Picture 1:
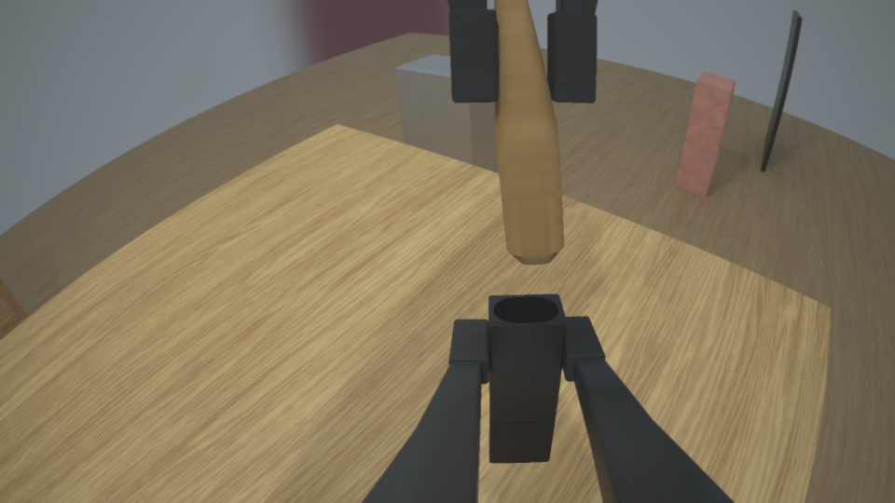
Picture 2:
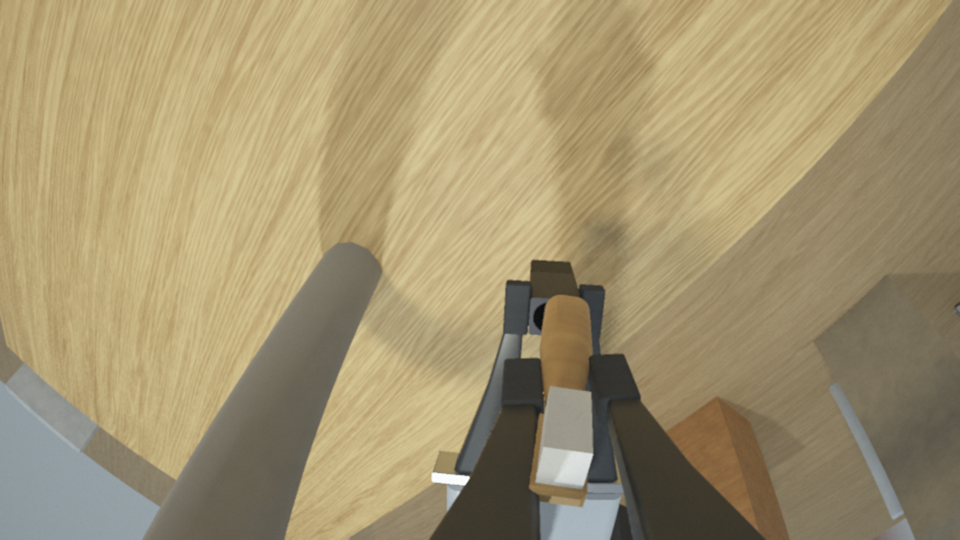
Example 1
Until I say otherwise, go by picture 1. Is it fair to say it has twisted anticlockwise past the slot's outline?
No
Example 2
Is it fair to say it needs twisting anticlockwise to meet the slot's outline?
Yes
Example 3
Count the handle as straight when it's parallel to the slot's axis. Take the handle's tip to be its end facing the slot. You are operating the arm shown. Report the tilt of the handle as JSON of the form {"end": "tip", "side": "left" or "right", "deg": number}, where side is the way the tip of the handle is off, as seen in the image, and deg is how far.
{"end": "tip", "side": "right", "deg": 4}
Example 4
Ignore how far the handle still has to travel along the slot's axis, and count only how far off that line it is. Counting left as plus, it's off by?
-2.2 mm
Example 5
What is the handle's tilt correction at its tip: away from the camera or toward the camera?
The tip needs 2° toward the camera.
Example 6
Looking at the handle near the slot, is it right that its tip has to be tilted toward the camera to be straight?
Yes
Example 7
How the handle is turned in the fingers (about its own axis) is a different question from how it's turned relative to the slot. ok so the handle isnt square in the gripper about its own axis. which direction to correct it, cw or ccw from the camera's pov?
ccw
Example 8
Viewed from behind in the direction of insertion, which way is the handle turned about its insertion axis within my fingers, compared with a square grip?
Clockwise
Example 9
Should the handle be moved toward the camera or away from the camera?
toward the camera
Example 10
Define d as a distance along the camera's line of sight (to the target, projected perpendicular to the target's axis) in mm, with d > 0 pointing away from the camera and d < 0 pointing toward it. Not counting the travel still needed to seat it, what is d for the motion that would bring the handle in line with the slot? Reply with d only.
-9.5
